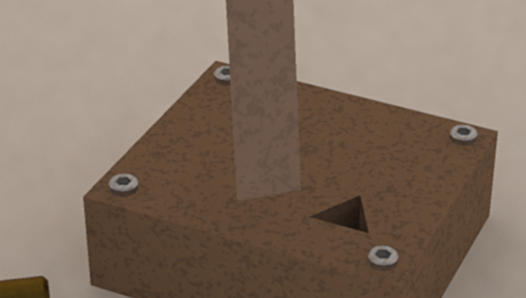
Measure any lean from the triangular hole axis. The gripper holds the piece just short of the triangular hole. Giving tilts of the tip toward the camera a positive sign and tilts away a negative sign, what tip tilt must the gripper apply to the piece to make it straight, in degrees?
-12°

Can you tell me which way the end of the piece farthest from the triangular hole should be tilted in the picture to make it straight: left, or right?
Right

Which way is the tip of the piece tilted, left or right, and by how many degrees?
Right, 3 degrees

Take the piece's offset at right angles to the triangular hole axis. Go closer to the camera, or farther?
Farther.

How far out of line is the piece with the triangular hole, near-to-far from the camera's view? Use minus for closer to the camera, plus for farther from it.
-7 mm

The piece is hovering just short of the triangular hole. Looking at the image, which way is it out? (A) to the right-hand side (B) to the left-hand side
B

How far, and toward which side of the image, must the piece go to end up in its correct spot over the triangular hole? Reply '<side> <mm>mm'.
right 15mm

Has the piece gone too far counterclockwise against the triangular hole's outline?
Yes

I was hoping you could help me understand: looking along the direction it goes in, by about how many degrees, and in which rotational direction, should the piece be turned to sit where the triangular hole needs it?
41° clockwise

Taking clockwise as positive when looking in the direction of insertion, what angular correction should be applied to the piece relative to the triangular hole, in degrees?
41°
